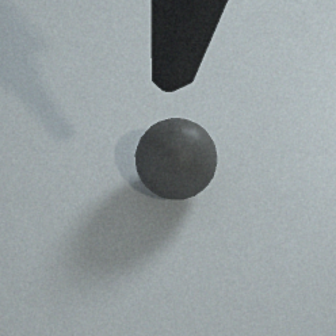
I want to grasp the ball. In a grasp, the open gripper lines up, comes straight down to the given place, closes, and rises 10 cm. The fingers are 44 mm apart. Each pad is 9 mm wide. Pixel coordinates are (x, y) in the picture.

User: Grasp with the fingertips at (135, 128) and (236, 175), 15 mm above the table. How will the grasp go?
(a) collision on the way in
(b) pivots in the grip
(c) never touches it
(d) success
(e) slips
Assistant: d
